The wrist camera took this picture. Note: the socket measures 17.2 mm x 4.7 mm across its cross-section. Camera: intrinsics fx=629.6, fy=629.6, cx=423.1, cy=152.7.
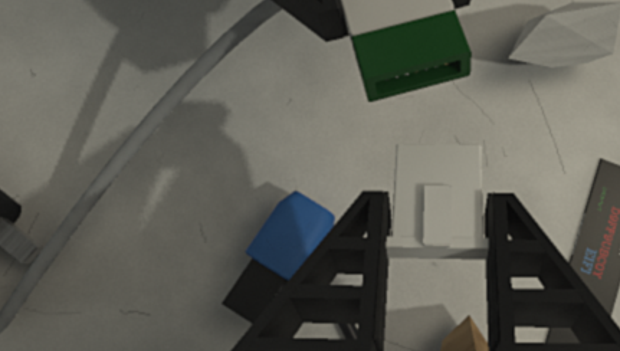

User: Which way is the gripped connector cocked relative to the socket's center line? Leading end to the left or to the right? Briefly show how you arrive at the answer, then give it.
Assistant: Leading end at [438, 149]
20 mm back along its center line: [437, 238]
If it were straight, that would be at [468, 239]
The difference has a component of 28.7 px to the left
At about 5.29 px/mm, that's 28.7 / 5.29 = 5.4 mm
Its back end leans asin(5.4 / 20) = 16° that way, so its leading end points to the right
=> right
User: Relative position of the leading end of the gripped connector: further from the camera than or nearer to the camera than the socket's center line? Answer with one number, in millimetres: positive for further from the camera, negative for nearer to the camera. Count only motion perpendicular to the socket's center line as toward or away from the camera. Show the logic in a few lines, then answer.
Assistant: Leading end at [438, 149], socket at [418, 77]
Gap along the axis ≈ 10.3 mm
Pushed straight in, it lands at [424, 107]
Its miss has a component of 30.2 px further from the camera
Scale that way ≈ 2.49 px/mm
Offset = 30.2 / 2.49 = 12.1 mm
=> 12.1
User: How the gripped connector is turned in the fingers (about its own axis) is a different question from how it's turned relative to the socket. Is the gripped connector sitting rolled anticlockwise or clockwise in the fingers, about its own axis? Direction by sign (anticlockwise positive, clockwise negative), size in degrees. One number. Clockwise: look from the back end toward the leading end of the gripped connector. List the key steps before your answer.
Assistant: Across its leading end, its midline runs from [397, 149] to [480, 150]
Square in the fingers, that would run from [397, 149] to [480, 150]
So it's rolled about 0°
=> 0
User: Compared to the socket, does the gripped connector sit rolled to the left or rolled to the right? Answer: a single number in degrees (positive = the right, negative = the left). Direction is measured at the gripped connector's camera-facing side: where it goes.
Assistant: 3
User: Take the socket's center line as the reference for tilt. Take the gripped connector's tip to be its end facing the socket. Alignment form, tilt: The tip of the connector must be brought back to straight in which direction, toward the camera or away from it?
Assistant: The tip must be brought back 10° toward the camera.
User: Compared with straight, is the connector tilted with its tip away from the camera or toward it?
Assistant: It's tilted with its tip away from the camera.
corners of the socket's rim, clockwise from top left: [374, 82], [461, 59], [461, 72], [377, 95]
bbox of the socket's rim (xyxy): [374, 59, 461, 95]
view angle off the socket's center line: 58°
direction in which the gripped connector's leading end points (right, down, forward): [0.02, -0.84, 0.55]
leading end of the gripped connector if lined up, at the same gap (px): [433, 122]
